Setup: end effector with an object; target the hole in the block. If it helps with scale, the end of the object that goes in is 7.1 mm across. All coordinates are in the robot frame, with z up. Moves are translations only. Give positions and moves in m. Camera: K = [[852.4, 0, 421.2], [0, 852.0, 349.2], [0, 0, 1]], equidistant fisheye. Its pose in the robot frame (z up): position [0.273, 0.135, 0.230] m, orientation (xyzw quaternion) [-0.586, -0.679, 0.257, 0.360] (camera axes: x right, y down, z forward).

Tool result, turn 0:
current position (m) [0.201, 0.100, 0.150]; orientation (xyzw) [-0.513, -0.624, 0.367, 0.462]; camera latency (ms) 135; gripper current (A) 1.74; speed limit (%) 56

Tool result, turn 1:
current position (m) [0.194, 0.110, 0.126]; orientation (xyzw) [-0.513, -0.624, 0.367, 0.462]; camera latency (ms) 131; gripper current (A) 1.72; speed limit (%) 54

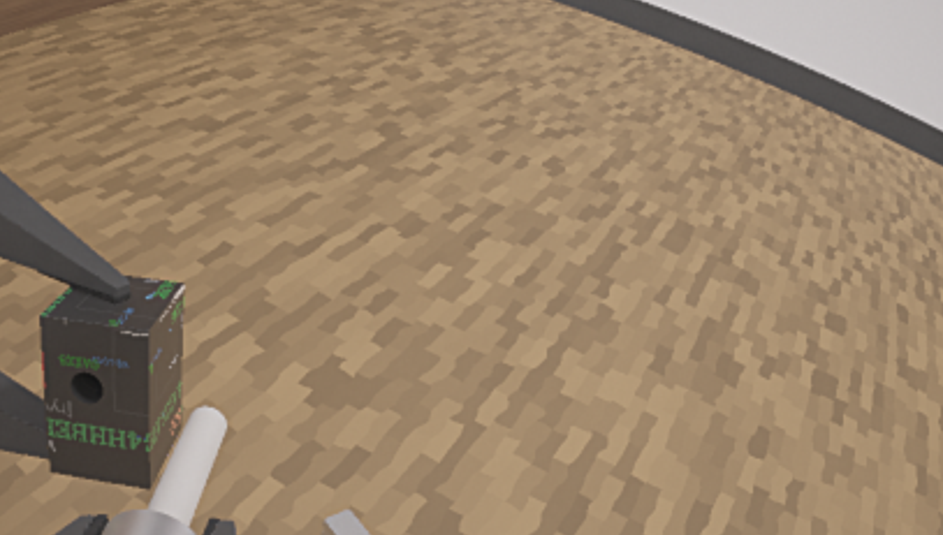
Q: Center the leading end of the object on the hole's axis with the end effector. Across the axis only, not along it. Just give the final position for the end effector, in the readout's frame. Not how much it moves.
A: [0.196, 0.080, 0.119]
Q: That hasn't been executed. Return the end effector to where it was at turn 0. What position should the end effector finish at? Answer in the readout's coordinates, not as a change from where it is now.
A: [0.201, 0.100, 0.150]
